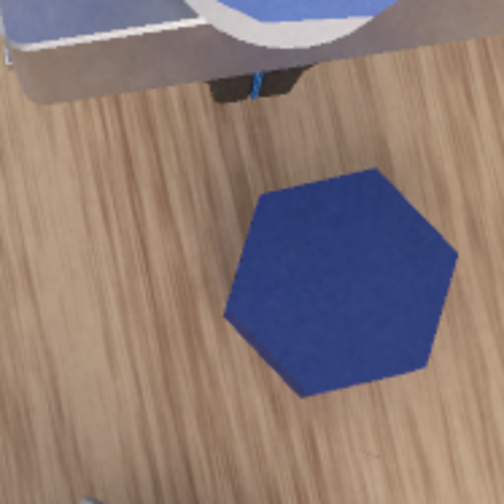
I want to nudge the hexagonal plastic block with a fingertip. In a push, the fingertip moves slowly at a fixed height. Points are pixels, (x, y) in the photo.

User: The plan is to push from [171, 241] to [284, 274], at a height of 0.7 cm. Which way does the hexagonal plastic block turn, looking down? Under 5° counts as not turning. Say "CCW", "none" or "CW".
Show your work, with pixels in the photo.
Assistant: In the photo, it goes mostly right.
The center of mass is at [337, 285].
The push's line passes through the center of mass.
Pushing right, through the center of mass, slides it with almost no turn.
Answer: none
